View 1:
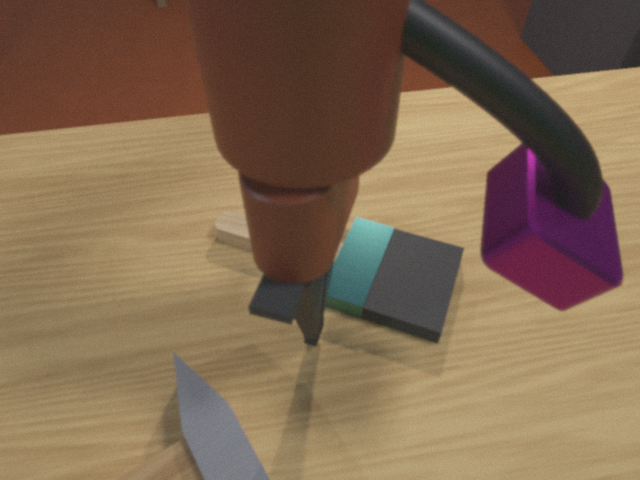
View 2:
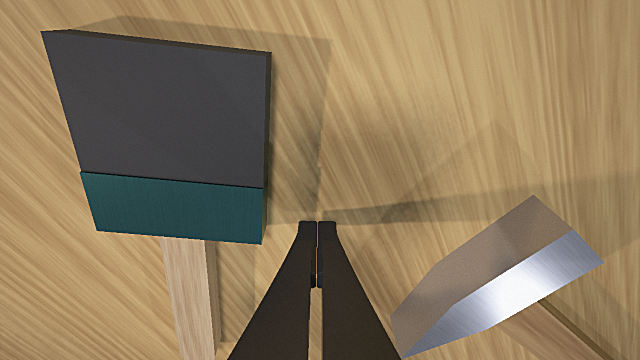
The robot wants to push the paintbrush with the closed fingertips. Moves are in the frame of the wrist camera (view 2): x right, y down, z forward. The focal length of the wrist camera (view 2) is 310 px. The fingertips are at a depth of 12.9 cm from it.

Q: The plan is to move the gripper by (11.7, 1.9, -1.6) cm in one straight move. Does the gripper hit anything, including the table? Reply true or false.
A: true

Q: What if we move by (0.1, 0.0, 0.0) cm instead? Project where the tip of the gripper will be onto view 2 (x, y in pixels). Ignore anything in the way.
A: (320, 227)

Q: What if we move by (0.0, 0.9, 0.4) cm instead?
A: (317, 247)

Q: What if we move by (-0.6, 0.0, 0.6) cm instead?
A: (304, 225)
